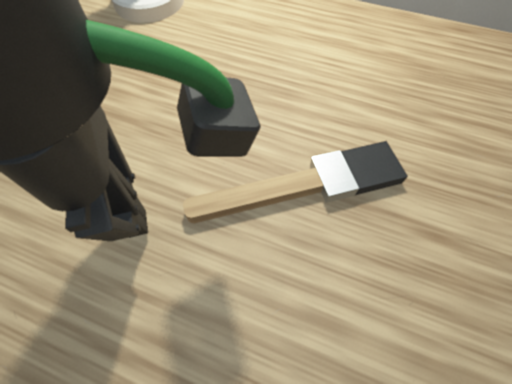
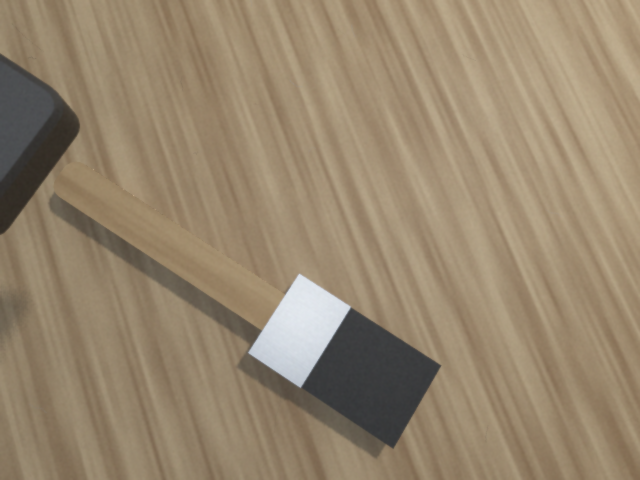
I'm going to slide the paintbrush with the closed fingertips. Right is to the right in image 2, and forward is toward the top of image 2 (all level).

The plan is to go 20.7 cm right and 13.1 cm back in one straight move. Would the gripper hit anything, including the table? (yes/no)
yes
